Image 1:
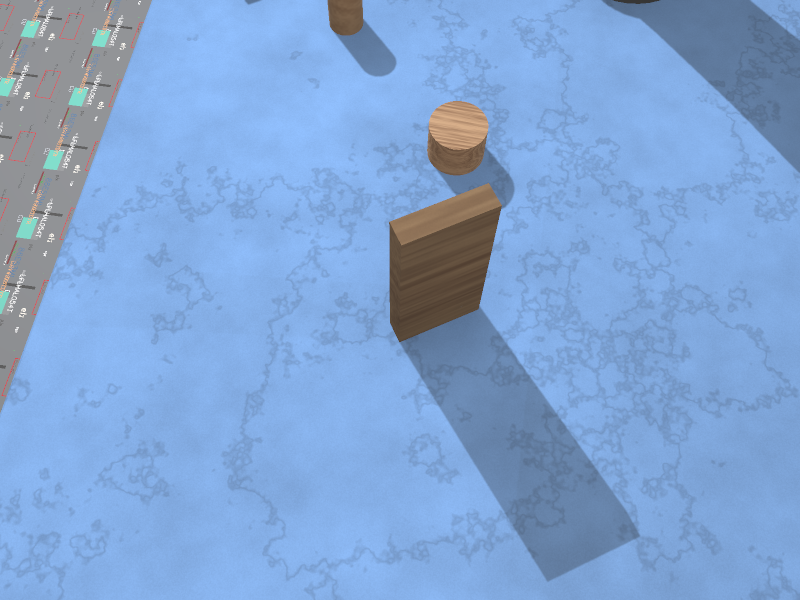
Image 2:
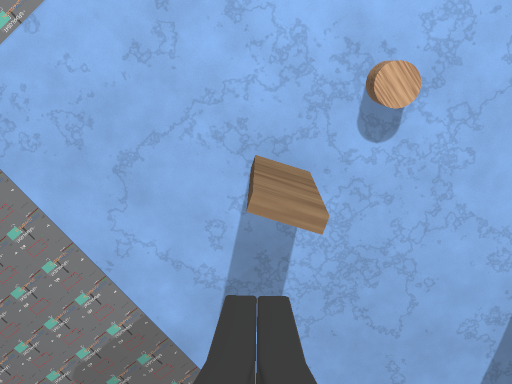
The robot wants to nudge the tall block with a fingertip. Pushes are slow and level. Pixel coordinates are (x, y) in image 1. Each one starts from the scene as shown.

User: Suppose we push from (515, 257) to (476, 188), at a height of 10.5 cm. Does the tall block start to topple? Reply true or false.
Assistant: true

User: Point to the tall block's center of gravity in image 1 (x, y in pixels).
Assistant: (439, 270)

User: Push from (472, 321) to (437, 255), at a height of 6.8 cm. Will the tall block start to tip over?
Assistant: Yes
